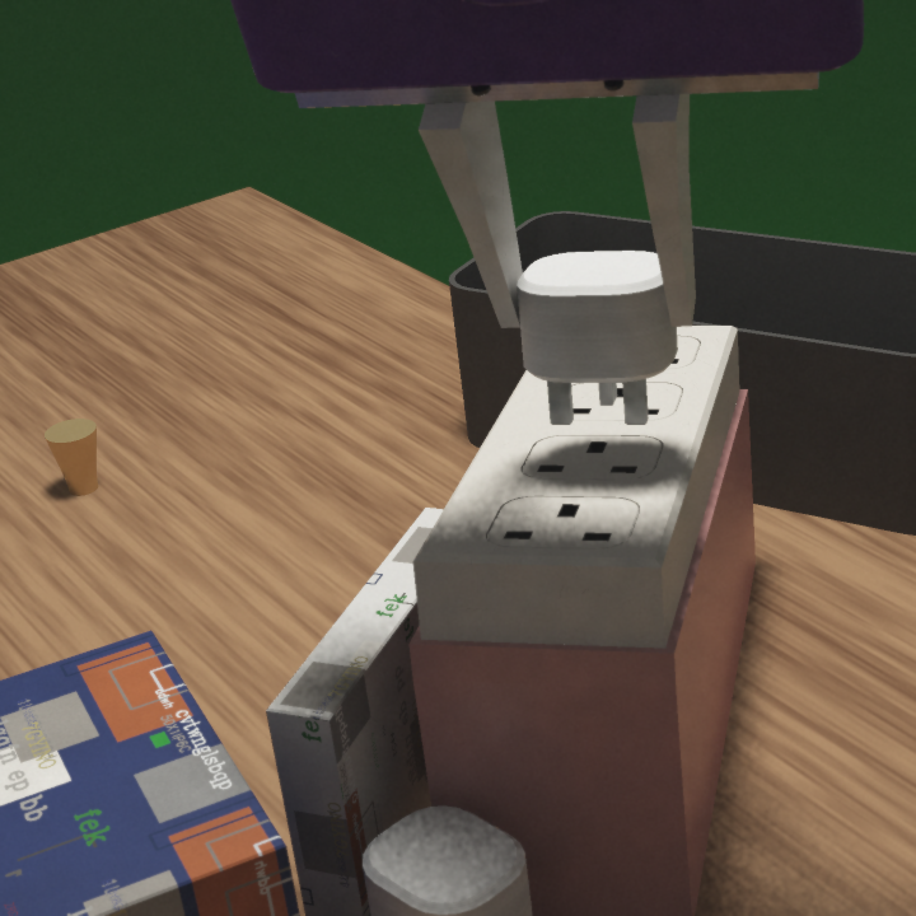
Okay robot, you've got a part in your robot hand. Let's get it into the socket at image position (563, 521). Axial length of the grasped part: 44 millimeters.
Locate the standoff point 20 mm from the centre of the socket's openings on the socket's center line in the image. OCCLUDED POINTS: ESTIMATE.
(558, 455)
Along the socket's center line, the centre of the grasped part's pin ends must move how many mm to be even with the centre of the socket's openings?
16.5 mm
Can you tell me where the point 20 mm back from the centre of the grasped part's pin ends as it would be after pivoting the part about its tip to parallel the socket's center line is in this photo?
(600, 346)
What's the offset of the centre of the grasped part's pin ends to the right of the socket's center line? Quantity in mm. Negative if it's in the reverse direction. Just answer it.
13.8
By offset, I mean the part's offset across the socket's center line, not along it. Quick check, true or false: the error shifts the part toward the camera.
False
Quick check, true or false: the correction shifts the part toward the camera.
True
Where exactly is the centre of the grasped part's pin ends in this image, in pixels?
(604, 410)
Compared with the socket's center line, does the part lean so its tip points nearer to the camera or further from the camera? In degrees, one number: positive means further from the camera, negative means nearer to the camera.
-0.1
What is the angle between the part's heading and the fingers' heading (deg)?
27.2°
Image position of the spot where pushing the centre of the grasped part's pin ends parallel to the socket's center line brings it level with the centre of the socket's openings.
(607, 462)
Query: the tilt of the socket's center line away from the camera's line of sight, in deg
65.9°
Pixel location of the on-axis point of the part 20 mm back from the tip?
(600, 346)
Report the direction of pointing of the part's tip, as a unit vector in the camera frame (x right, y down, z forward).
[0.09, 0.92, 0.37]
